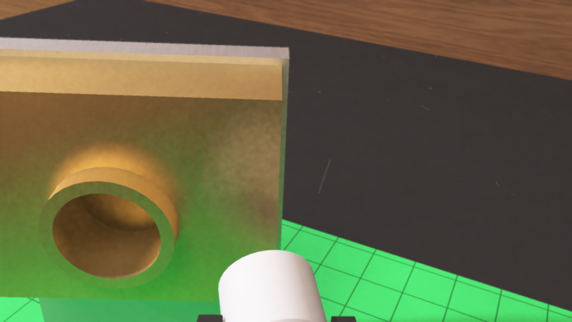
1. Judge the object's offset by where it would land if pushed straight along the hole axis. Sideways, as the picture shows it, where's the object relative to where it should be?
Too far right

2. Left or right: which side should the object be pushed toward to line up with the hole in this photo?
left

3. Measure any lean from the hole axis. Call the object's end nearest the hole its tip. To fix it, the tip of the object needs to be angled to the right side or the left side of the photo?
It needs to be angled to the right side.

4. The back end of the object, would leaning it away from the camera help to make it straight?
No
